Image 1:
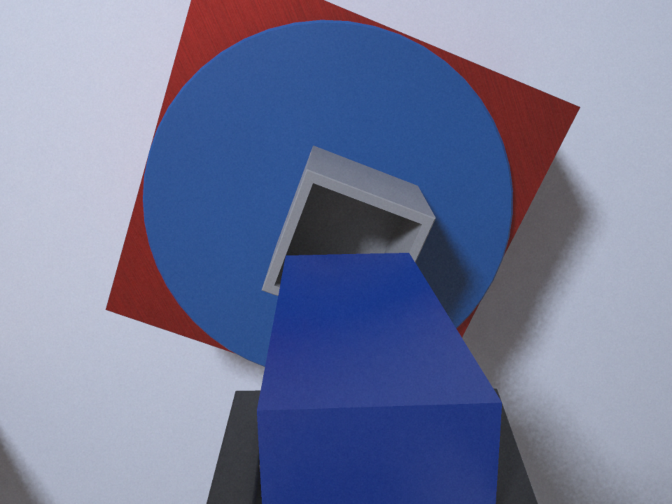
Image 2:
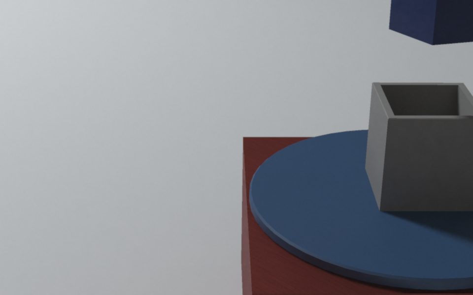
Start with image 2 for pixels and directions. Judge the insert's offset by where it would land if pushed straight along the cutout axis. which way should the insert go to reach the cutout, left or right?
left
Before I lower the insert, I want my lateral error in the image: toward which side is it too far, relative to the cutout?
The right.
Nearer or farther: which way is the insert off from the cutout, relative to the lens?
Nearer
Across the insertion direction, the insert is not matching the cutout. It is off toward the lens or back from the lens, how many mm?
Toward the lens, 4.2 mm.
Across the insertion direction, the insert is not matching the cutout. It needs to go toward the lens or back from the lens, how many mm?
Back from the lens, 4.2 mm.
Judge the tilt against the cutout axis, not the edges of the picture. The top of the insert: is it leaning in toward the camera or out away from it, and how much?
Out away from the camera, 5 degrees
